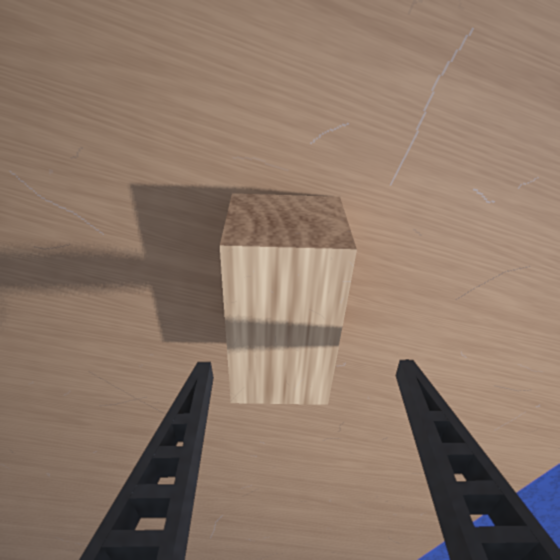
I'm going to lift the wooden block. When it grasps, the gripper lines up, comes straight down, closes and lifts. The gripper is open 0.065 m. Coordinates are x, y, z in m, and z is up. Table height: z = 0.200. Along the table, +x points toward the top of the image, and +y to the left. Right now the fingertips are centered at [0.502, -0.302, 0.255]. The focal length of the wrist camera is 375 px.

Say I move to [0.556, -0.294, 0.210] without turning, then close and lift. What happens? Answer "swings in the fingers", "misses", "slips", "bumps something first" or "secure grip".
misses

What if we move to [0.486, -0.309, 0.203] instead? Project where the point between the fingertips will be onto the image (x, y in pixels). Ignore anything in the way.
[311, 307]

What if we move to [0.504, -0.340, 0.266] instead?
[427, 391]
